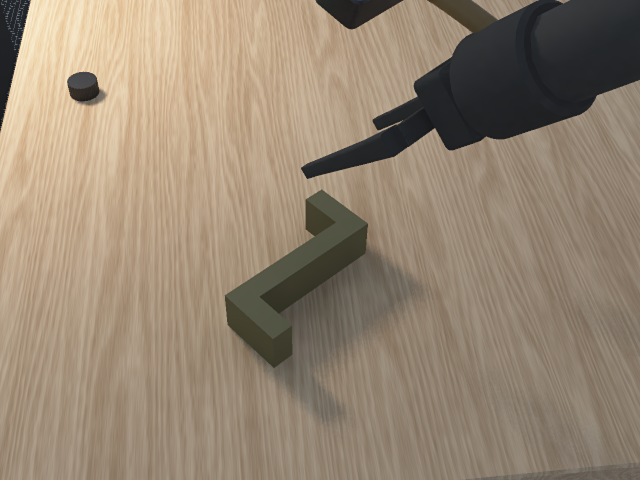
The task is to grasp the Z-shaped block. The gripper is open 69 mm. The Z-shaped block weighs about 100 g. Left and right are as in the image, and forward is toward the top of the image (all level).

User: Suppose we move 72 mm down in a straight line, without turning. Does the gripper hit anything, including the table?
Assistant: Yes.
